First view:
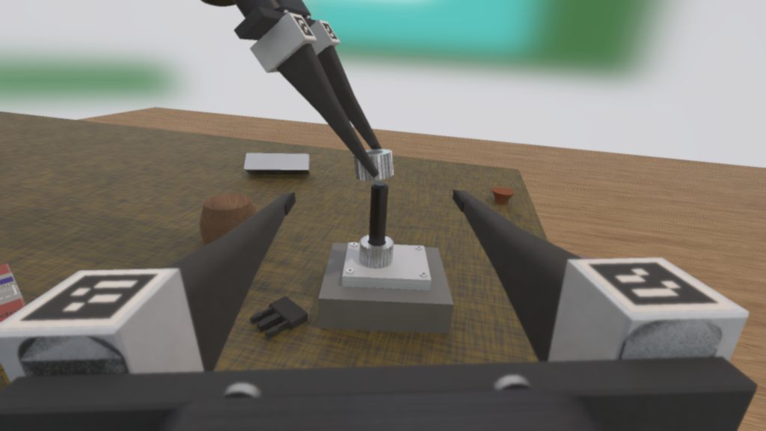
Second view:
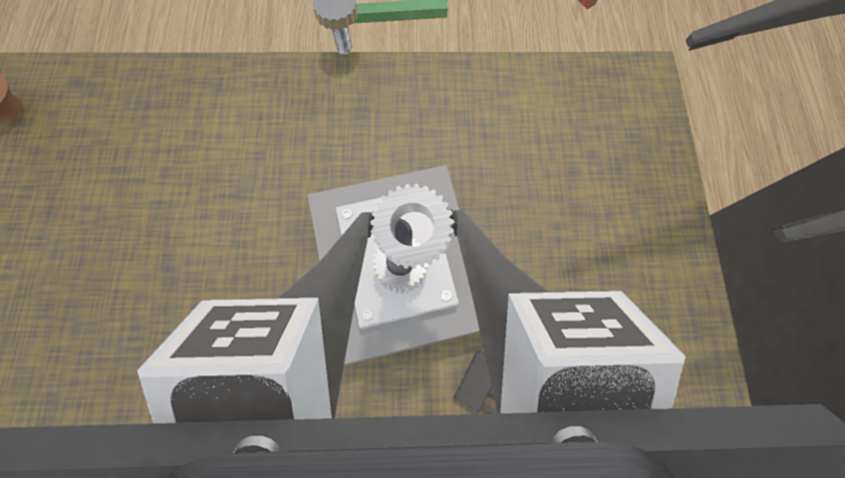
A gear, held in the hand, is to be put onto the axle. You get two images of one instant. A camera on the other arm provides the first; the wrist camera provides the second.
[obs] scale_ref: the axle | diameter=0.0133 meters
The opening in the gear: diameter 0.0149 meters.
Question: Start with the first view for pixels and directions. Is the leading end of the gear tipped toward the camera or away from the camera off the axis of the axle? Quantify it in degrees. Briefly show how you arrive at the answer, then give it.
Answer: If it were straight, the gear would be seen about 72° from end-on
It's seen about 76° from end-on
Its upper end leans 76 - 72 = 4° away from the camera, so its leading end points toward the camera
Answer: Toward, 4°

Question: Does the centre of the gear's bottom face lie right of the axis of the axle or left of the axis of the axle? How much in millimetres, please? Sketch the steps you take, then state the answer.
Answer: Leading end at (374, 176), axle at (379, 183)
Gap along the axis ≈ 7.8 mm
Pushed straight on, it lands at (374, 186)
Its miss has a component of 5.4 px left
Scale that way ≈ 1.34 px/mm
Offset = 5.4 / 1.34 = 4.0 mm
Answer: Left, 4.0 mm

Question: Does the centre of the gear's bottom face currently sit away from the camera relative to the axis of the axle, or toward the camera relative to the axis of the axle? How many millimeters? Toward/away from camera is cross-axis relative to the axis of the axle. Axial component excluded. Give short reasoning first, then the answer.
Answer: The first view: leading end at (374, 176), axle at (379, 183)
The second view: leading end at (414, 231), axle at (395, 231)
Let g be the gap along the axis, d the offset away from the first view's camera, and s the offset to the right in the first view
s ≈ -4.1 mm
In the first view it looks 5.2 mm out along the axis: 0.94 g + 0.33 d = 5.2
In the second view it looks 6.7 mm across the axis (right is positive): -1.0 d - 0.08 s = 6.7
Solving: g = 7.8 mm, d = -6.4 mm
Answer: Toward, 6.4 mm
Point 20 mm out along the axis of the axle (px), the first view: (381, 157)
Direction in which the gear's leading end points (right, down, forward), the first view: [0.09, 0.94, 0.34]
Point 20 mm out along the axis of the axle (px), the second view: (393, 214)
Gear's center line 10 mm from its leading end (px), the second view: (413, 227)
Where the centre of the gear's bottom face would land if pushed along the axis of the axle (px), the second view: (414, 237)

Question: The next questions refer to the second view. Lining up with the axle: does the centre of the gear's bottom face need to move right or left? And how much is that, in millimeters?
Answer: Left, 7.0 mm
